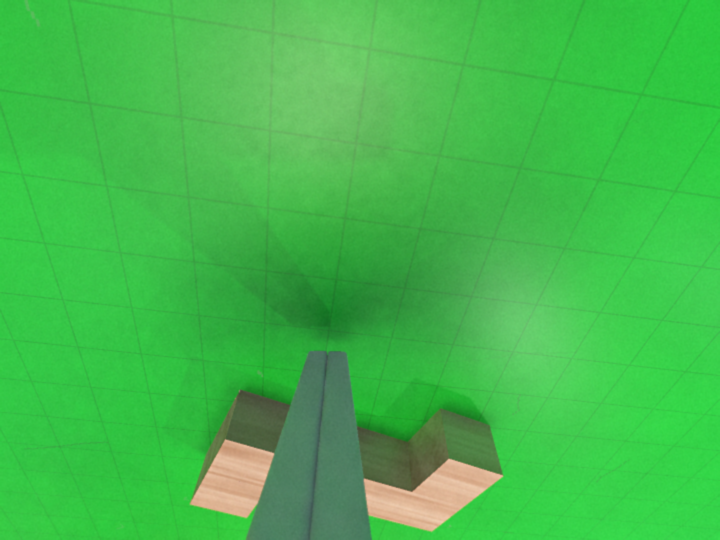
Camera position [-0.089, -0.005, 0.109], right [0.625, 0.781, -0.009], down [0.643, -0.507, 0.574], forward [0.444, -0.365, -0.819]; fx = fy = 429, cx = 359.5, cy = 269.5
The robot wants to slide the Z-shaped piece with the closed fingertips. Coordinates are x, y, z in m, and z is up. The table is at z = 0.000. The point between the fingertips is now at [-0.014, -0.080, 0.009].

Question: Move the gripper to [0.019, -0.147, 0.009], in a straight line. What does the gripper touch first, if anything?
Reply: The Z-shaped piece
